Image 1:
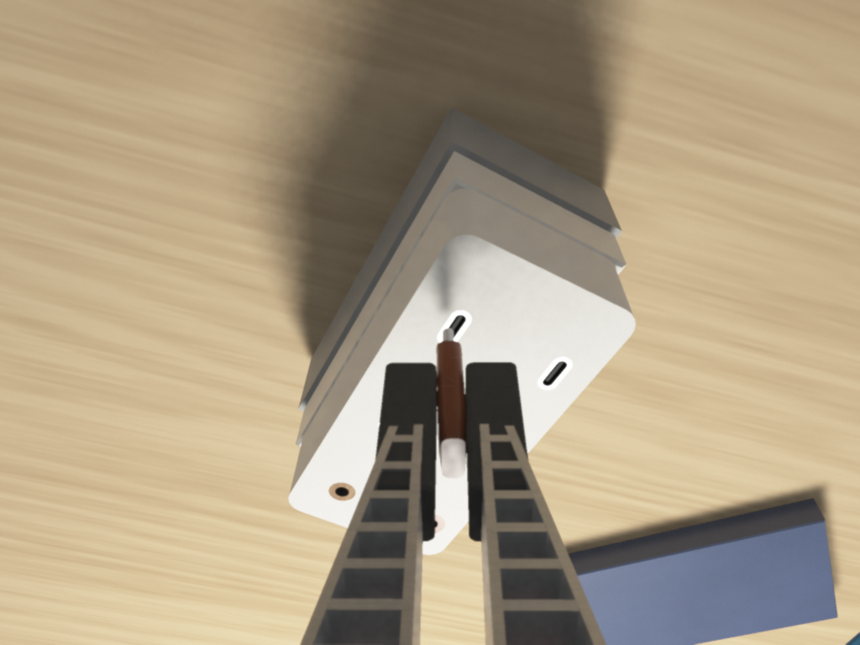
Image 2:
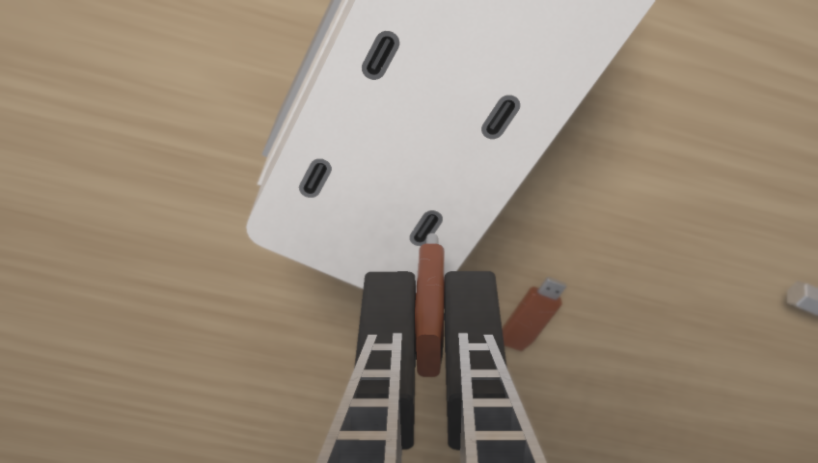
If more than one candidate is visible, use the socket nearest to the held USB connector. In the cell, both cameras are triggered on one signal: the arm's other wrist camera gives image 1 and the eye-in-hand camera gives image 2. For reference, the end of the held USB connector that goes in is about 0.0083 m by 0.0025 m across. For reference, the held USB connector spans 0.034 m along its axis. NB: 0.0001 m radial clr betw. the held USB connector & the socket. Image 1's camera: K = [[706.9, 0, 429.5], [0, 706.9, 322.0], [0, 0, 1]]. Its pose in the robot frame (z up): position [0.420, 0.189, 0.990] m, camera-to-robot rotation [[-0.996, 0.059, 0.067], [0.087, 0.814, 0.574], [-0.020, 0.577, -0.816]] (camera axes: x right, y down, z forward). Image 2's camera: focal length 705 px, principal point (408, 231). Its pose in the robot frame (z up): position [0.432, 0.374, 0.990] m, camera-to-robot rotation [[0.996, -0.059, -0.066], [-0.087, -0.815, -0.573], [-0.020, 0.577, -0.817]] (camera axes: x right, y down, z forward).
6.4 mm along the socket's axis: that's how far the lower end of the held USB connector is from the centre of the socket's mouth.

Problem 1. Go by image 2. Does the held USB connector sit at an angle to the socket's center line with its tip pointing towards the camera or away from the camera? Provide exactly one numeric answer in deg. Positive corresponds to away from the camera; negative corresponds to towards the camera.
1.7
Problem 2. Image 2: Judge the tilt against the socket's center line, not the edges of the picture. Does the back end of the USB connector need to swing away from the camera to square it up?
Yes
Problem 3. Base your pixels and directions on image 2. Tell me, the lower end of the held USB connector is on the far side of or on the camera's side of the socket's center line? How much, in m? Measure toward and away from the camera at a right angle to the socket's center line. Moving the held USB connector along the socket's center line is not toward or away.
0.001 m to the far side
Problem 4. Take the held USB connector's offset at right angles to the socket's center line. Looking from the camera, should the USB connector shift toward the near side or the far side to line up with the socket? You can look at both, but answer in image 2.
Near side
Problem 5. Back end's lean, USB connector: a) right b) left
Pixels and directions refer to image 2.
b
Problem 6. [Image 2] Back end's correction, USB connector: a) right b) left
a
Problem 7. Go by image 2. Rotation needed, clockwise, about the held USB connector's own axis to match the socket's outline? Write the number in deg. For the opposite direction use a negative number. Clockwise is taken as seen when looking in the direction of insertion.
29.3
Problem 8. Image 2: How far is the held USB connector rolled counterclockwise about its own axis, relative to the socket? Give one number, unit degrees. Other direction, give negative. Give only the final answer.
29.3
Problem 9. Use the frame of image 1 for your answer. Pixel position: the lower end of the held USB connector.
(447, 342)
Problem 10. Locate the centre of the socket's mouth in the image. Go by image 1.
(454, 328)
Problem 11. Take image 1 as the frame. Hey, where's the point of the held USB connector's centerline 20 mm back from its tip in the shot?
(450, 405)
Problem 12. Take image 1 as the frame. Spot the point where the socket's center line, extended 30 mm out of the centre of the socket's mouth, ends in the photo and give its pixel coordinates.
(455, 419)
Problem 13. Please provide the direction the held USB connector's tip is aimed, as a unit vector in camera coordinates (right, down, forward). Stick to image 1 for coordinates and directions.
[-0.01, -0.60, 0.80]
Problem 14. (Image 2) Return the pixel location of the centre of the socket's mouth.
(425, 228)
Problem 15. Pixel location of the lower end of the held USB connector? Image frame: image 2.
(432, 248)
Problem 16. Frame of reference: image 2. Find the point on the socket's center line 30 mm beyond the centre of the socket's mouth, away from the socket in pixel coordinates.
(425, 318)
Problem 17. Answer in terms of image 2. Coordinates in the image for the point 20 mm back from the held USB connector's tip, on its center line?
(430, 307)
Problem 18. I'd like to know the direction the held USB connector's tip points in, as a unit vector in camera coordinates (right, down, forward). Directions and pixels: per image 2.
[0.05, -0.55, 0.83]
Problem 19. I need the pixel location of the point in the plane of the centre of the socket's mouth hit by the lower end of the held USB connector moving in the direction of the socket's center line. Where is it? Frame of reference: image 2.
(432, 231)
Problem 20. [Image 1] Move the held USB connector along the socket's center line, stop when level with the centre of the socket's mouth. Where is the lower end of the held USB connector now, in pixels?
(447, 325)
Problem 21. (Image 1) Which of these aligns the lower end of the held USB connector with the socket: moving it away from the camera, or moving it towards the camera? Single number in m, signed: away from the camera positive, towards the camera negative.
0.001
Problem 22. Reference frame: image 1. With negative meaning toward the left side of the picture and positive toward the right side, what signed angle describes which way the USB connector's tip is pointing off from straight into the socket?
-1.7°
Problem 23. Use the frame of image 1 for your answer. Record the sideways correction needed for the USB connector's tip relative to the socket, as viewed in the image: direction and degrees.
Right, 1.7°
